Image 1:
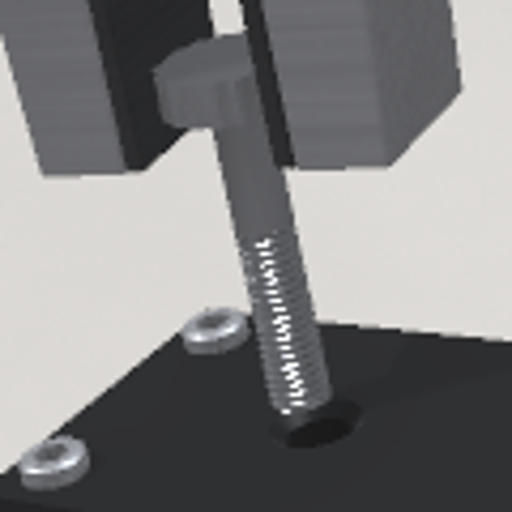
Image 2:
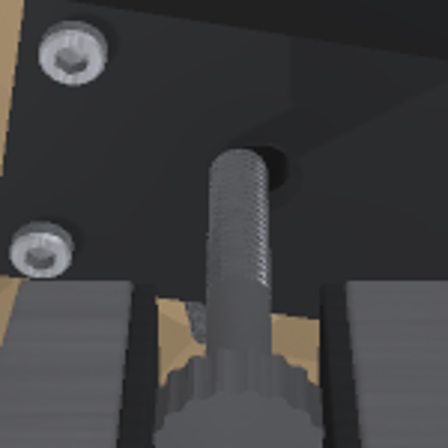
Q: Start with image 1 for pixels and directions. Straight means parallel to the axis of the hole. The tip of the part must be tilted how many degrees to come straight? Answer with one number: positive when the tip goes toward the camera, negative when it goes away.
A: -2°
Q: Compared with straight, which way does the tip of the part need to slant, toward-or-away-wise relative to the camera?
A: Away from the camera
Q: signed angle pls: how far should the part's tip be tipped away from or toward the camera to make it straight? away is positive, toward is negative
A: +2°
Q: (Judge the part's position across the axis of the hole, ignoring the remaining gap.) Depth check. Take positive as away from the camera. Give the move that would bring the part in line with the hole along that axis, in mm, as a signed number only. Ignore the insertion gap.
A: -3
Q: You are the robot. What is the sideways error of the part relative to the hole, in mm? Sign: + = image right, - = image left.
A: -1 mm
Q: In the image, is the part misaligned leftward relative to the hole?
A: Yes
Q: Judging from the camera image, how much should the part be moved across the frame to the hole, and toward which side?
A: 1 mm toward the right
